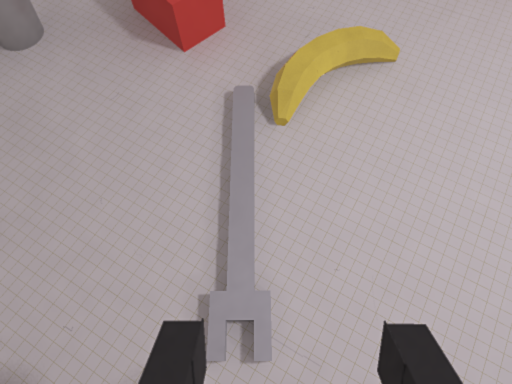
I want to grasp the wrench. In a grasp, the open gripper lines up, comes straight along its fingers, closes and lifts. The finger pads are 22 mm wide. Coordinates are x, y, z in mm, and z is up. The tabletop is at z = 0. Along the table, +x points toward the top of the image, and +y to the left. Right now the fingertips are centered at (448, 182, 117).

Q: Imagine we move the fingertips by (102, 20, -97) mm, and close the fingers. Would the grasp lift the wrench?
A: No
